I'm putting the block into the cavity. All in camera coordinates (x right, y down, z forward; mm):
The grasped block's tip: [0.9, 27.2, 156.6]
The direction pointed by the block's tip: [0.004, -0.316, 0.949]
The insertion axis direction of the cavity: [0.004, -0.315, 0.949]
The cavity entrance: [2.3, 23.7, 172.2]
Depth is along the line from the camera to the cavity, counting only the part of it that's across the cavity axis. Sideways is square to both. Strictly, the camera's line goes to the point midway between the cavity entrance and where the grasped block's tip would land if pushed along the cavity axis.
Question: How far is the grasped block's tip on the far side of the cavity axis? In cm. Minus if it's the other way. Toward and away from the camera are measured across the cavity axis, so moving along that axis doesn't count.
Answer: -0.16

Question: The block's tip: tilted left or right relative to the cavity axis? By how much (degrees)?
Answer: 0°

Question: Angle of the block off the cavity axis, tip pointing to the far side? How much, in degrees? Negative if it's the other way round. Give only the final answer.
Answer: 0

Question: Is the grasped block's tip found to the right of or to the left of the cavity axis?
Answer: left
